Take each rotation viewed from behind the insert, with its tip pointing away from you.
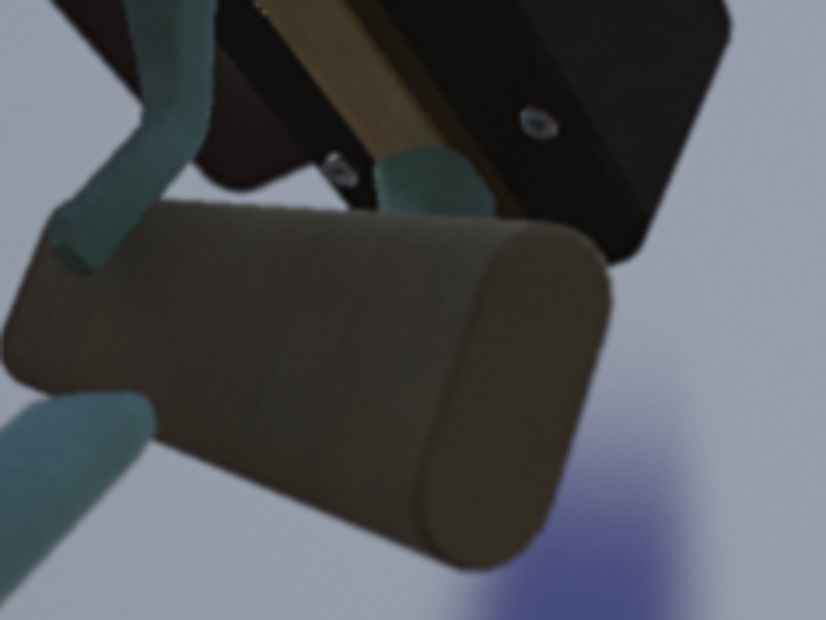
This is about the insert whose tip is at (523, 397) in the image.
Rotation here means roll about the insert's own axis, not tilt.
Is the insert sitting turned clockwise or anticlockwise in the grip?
clockwise
